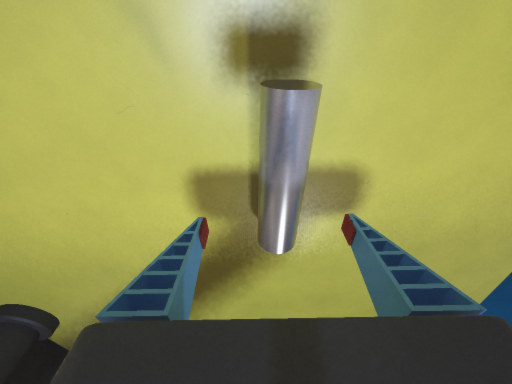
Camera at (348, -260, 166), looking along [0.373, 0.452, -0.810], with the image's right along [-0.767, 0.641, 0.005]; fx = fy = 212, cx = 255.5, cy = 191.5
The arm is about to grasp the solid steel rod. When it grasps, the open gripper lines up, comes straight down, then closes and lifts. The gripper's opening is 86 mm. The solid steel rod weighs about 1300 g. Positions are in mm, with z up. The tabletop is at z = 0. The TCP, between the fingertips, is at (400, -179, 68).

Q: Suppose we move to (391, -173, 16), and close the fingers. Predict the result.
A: It's held firmly, and lifts cleanly.

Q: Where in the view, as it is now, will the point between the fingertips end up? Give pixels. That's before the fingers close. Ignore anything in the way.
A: (282, 177)

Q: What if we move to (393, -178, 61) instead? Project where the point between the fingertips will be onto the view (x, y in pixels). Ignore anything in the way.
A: (283, 210)

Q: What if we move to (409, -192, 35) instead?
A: (251, 187)

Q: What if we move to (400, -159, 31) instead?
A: (285, 203)

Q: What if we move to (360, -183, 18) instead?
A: (308, 147)
